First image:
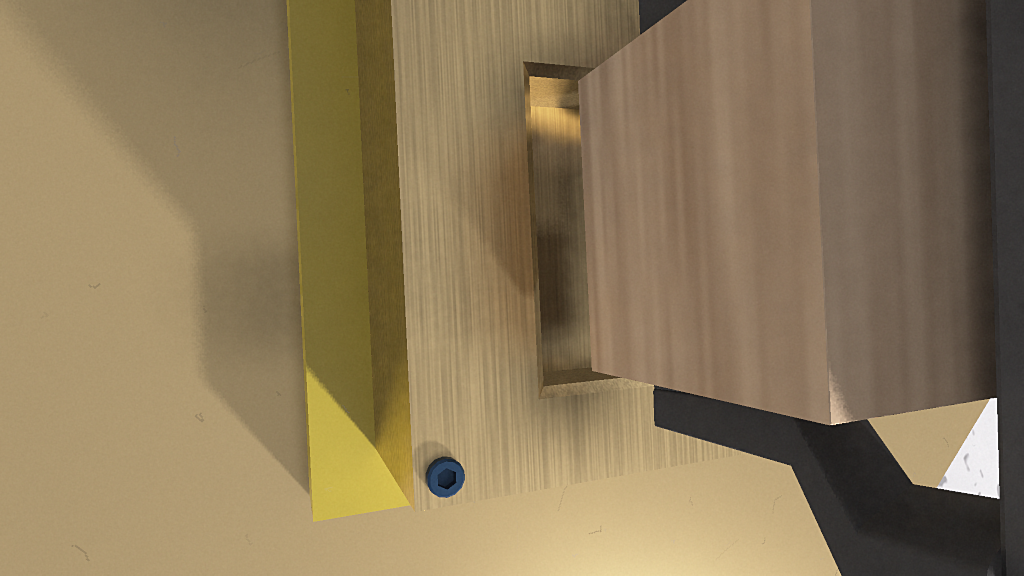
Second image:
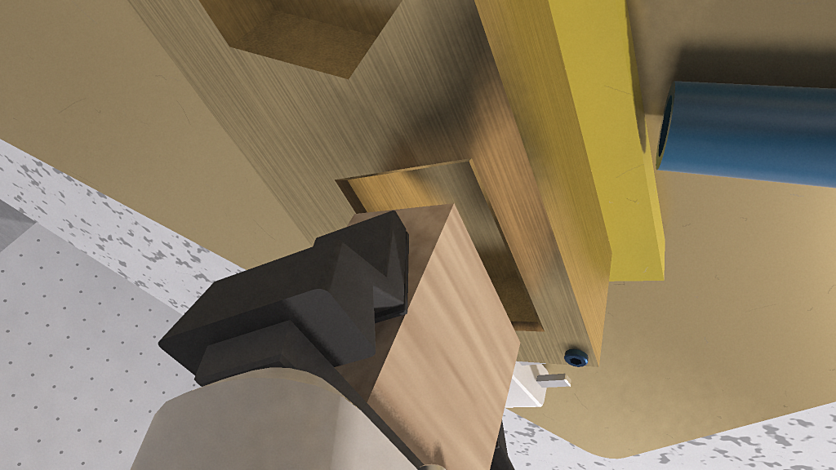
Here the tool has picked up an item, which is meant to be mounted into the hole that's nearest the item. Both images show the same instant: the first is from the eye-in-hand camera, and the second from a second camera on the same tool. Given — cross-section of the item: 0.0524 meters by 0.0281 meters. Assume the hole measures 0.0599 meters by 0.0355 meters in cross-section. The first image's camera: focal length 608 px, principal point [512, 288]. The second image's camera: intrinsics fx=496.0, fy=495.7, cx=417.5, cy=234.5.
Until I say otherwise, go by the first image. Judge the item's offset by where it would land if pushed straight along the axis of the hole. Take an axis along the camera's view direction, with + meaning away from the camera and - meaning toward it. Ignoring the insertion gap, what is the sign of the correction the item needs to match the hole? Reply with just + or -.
-
